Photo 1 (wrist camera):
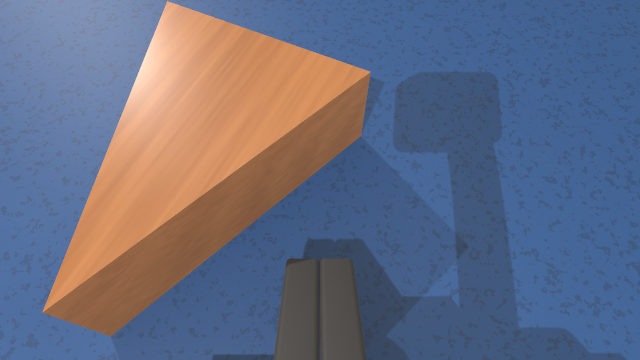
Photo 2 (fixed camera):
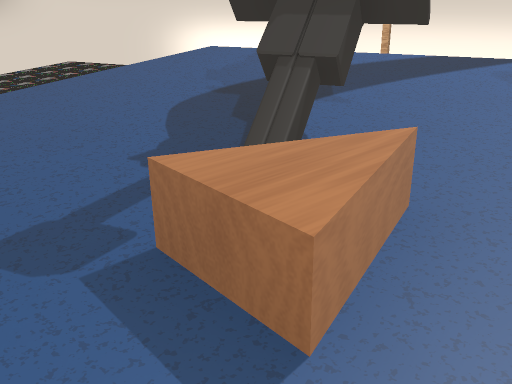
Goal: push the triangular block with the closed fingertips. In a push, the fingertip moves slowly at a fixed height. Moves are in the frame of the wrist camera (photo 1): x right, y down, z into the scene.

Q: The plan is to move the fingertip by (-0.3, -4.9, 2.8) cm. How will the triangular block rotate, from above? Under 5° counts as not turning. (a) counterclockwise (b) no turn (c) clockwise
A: a
